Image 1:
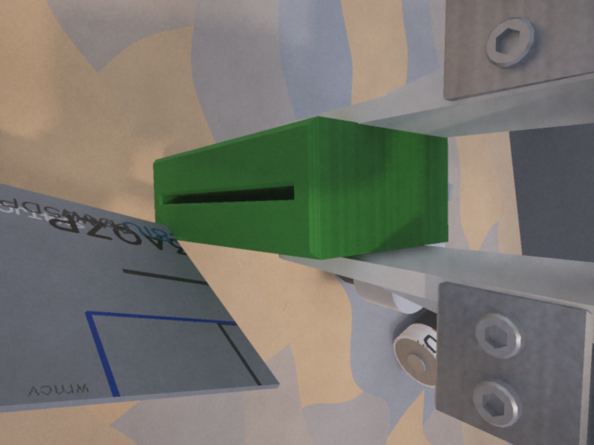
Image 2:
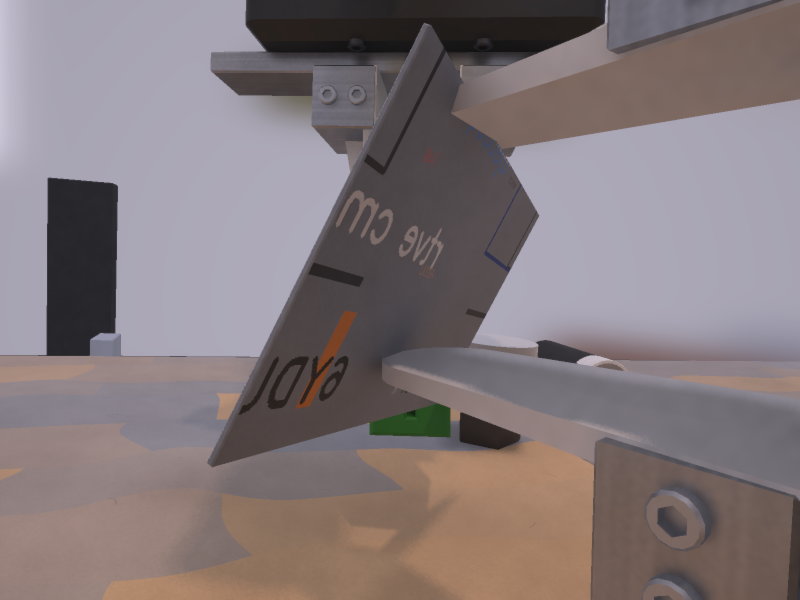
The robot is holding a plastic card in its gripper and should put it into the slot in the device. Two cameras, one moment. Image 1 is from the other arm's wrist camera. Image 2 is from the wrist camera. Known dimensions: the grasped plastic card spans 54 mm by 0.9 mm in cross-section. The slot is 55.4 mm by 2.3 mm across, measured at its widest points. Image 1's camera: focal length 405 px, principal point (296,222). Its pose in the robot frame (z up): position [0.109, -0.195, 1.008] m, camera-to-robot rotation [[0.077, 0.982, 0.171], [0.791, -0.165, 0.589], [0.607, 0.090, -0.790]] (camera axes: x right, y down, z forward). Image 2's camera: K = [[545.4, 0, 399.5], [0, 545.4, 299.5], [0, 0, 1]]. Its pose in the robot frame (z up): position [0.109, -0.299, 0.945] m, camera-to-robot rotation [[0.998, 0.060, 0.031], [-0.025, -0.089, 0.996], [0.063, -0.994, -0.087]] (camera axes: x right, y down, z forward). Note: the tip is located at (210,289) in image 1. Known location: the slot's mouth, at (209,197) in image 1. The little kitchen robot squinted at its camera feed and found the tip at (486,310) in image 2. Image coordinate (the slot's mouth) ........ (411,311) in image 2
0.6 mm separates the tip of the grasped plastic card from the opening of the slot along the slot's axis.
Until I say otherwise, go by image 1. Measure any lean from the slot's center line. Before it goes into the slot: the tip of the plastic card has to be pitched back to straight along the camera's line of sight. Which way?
Toward the lens
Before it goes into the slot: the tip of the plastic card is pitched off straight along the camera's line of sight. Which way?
Away from the lens
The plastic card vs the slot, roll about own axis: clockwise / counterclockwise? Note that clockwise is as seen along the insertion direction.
clockwise
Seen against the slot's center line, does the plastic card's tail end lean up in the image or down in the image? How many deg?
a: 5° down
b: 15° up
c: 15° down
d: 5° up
b
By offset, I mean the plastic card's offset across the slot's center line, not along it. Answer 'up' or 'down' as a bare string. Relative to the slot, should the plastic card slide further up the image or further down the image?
up
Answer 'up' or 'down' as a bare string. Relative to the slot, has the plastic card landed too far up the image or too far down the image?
down
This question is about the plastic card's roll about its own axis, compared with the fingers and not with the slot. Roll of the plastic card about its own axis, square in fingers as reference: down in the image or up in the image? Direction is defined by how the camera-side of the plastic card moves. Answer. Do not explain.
down
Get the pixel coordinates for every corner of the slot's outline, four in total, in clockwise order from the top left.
(160,195), (290,185), (291,199), (160,204)
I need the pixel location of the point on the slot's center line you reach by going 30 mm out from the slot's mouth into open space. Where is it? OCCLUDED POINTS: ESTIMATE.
(42,198)
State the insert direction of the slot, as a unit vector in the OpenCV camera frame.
[0.77, -0.05, 0.63]
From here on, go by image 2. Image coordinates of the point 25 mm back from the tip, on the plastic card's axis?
(460,301)
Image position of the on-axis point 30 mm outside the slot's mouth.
(399,321)
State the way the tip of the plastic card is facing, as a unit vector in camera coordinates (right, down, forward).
[0.37, 0.09, 0.93]
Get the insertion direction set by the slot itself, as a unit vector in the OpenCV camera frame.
[0.10, -0.05, 0.99]
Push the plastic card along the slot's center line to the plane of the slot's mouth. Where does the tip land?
(486,310)
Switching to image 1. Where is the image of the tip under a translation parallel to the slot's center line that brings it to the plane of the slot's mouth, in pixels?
(213,289)
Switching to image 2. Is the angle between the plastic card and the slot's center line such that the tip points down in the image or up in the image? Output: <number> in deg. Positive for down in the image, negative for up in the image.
8
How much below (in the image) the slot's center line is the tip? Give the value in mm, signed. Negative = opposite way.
-1
